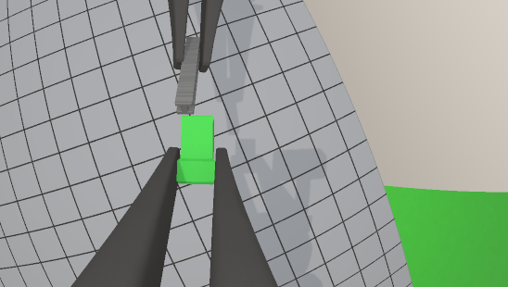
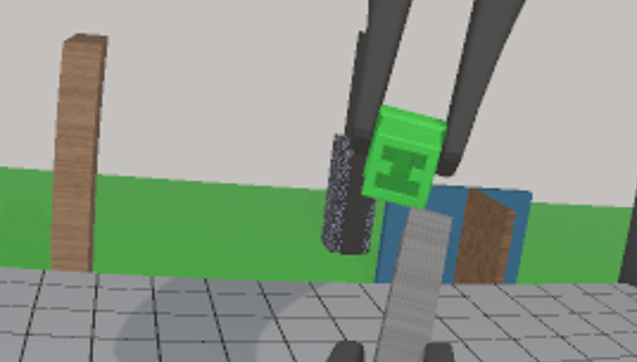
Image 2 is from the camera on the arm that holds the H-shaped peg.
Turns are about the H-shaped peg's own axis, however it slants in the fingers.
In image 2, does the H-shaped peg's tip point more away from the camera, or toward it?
away
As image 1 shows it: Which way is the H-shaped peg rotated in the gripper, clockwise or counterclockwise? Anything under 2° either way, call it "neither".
counterclockwise
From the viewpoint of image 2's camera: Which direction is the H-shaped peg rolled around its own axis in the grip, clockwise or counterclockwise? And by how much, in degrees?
clockwise, 15°
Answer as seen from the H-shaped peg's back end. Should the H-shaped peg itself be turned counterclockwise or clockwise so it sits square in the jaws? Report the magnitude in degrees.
counterclockwise, 15°
